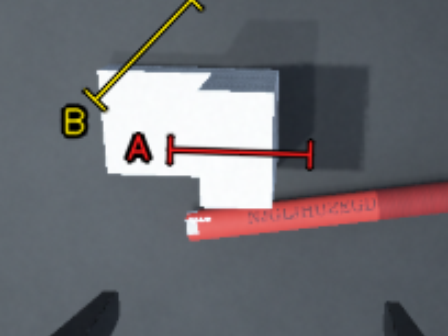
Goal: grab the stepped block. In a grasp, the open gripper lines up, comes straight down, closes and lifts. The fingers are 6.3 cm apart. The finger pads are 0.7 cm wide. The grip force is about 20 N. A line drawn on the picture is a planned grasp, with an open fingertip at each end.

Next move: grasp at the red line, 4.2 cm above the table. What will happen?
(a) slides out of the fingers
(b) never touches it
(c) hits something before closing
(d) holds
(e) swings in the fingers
d
